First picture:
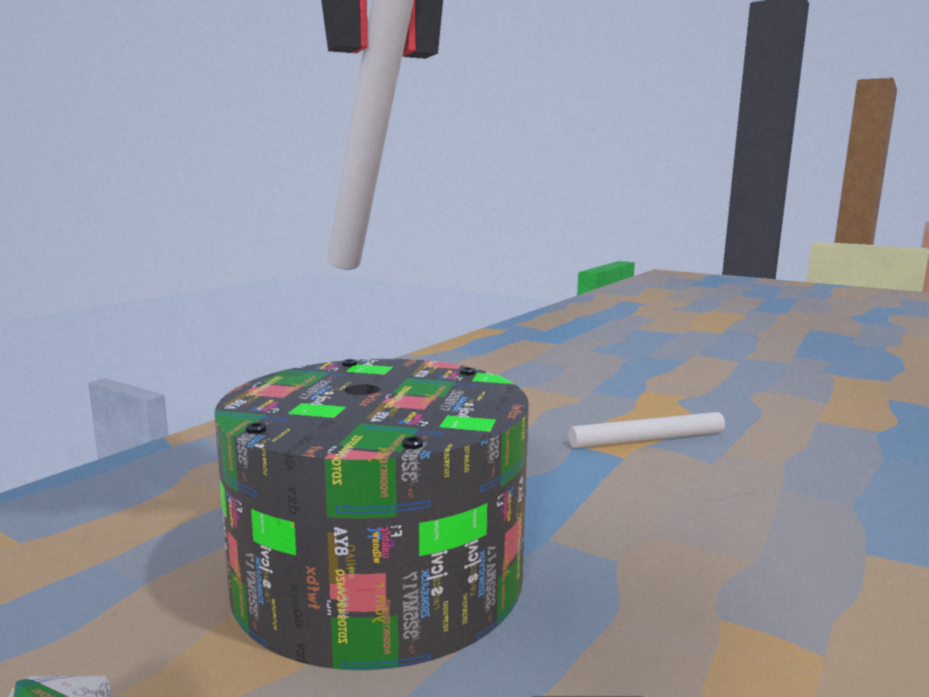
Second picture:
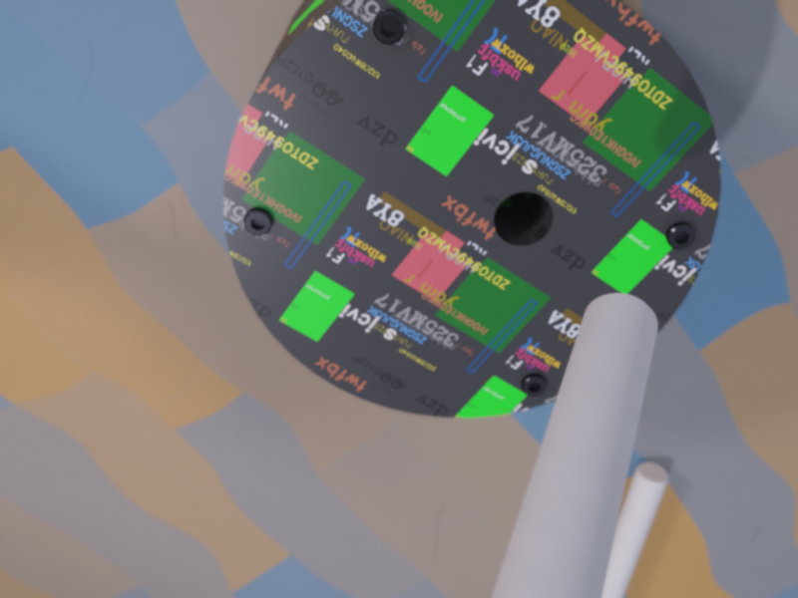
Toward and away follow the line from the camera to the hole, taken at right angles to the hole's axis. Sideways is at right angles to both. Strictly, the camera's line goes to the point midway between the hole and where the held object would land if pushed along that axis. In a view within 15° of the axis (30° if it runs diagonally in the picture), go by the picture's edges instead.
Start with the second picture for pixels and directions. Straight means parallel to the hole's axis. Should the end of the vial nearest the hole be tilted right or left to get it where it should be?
left

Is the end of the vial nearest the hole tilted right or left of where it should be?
right

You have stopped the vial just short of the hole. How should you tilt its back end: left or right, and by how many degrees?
Right, 22°

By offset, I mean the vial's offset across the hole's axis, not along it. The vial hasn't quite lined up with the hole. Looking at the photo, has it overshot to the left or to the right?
It has overshot to the right.

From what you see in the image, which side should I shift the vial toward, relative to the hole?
The left

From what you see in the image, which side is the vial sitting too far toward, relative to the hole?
The right
